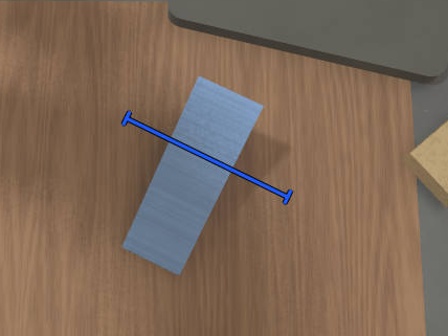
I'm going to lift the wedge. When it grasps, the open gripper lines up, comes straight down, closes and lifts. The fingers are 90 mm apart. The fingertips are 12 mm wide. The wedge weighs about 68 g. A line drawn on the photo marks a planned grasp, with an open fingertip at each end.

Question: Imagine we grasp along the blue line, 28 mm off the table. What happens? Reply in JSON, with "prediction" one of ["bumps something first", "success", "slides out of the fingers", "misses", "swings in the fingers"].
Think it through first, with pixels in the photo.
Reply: Open fingertips: [126, 118] and [287, 197]
Way in: clear.
The fingers overlap it by 8 mm from their tips.
Width at the pads: 33 mm
Once gripped, the pads press on it head-on.
Weight: about 68 g
Center of mass: [197, 163], 2 mm horizontally from the middle of where it's gripped
The pads can hold that.
Answer: {"prediction": "success"}
